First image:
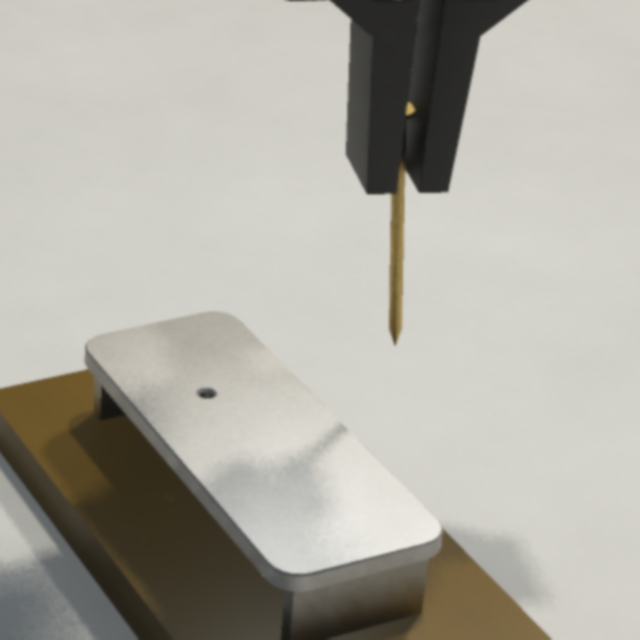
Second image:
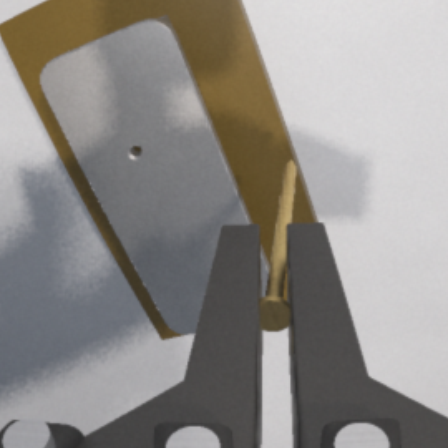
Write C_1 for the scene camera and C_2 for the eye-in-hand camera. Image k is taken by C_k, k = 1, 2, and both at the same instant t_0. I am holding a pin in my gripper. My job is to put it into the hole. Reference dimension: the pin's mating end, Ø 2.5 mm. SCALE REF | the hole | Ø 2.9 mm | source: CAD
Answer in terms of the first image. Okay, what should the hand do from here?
Tilt the pin's rear end 4° to the right, pivoting on its tip. Shift the pin 34.1 mm to the left and 9.6 mm toward the viewer. Then slide it straight in.
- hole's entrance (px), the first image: (206, 393)
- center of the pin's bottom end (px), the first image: (395, 345)
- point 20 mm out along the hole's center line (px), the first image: (212, 300)
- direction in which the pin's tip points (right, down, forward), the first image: [0.06, 0.87, 0.49]
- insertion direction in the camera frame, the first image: [-0.01, 0.87, 0.49]
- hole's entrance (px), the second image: (135, 152)
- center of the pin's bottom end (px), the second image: (291, 160)
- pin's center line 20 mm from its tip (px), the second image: (285, 207)
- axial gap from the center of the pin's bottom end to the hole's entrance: 8.1 mm
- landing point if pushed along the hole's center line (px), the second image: (290, 145)
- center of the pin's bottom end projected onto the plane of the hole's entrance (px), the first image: (391, 382)
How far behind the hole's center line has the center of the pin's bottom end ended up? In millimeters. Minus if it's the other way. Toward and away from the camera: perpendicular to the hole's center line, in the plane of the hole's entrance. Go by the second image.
-11.3
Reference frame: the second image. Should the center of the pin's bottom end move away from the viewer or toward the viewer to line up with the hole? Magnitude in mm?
11.3 mm away
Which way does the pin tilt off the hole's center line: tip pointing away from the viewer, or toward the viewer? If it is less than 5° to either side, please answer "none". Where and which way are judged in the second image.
none
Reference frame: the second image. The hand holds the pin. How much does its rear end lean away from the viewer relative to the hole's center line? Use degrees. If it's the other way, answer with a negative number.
1
